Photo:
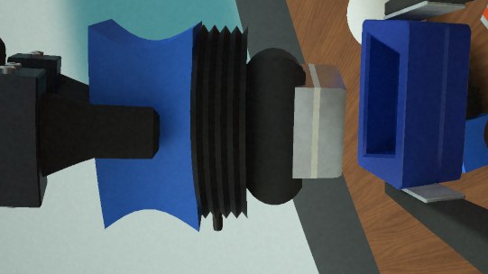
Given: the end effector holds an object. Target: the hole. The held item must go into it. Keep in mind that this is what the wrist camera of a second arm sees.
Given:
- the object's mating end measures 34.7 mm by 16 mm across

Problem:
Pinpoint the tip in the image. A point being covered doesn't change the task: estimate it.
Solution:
x=339, y=126

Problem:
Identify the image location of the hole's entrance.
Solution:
x=379, y=100

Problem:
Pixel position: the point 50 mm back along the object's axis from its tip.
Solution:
x=172, y=124

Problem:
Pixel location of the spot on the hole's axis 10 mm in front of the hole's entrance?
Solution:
x=350, y=101

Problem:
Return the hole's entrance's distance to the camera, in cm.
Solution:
14.8 cm

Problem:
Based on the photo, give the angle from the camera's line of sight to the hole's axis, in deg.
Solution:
62 degrees

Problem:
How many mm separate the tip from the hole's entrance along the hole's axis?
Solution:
13 mm

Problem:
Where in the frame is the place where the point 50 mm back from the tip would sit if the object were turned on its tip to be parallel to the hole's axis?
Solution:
x=171, y=135

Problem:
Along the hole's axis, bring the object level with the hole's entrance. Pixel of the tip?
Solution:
x=377, y=123

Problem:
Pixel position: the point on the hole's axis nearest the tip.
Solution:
x=340, y=102

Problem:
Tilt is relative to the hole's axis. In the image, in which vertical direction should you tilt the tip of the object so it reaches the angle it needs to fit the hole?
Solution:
Up

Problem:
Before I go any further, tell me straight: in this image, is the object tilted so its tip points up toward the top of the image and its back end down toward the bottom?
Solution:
No

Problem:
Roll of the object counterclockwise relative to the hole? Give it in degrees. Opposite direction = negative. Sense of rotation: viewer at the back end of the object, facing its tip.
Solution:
-5

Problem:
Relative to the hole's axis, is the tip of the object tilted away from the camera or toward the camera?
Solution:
toward

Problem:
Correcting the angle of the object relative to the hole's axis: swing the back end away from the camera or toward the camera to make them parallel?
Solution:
toward

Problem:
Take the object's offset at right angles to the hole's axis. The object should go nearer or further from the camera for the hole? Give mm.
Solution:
Nearer, 2 mm.

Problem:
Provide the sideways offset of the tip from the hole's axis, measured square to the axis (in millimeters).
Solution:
7 mm
